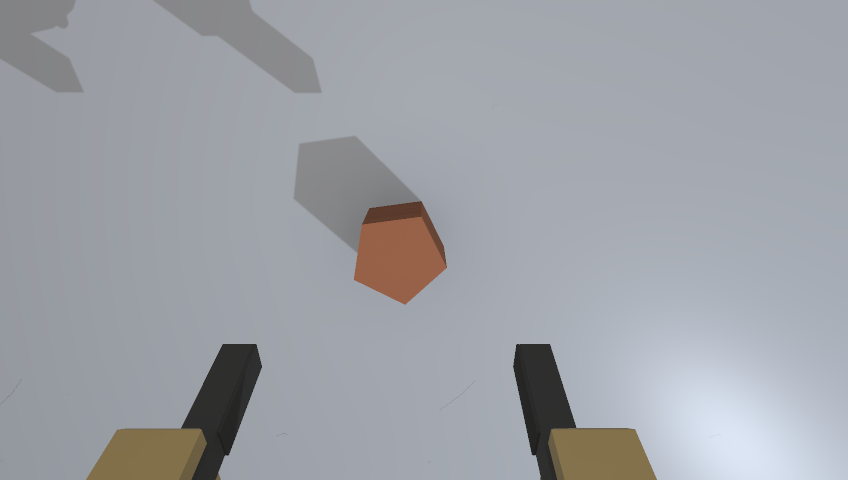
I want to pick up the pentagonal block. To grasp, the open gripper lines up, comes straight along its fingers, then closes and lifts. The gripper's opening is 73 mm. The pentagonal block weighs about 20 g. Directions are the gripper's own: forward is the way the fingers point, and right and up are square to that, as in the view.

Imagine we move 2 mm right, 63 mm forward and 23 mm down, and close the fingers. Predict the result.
A finger catches its edge, and pushes it aside.
